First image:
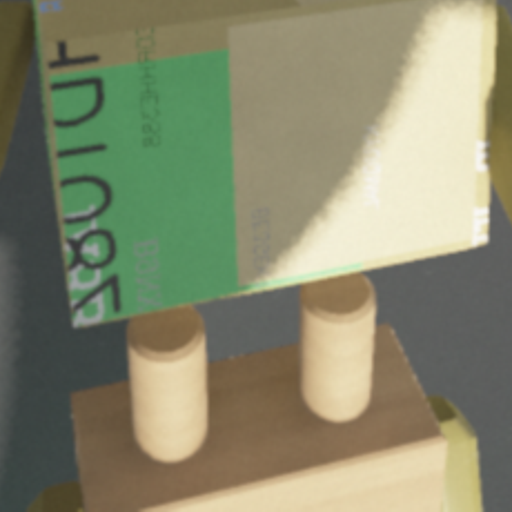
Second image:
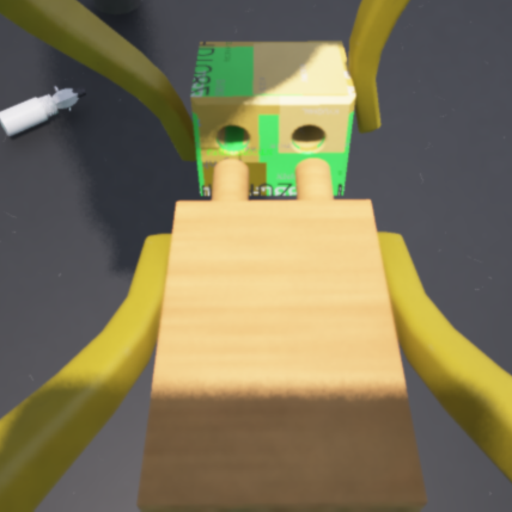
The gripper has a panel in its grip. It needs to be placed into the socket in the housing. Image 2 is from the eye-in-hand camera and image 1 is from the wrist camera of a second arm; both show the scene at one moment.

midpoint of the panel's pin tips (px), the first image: [253, 306]
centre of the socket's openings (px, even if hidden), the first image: [249, 216]
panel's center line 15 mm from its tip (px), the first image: [253, 414]
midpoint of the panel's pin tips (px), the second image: [271, 168]
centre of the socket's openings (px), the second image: [270, 139]
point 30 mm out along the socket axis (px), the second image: [273, 235]
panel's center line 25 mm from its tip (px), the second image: [274, 266]
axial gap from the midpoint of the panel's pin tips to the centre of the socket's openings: 10.5 mm
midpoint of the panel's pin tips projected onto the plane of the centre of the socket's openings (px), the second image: [270, 139]
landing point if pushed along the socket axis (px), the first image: [250, 216]
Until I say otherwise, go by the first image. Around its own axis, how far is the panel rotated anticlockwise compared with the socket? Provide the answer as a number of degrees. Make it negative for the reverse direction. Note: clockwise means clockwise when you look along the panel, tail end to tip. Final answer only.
0
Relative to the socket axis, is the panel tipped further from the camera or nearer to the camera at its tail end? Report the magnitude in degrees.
6° further
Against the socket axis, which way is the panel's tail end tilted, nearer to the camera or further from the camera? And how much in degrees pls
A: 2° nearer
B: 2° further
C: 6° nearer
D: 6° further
D
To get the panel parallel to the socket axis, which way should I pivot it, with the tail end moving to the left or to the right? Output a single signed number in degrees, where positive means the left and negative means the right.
-1
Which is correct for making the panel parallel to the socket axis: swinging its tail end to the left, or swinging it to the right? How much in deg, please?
1° right
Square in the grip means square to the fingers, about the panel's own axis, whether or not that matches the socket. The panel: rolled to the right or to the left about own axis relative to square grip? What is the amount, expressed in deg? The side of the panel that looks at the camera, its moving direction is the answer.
0°
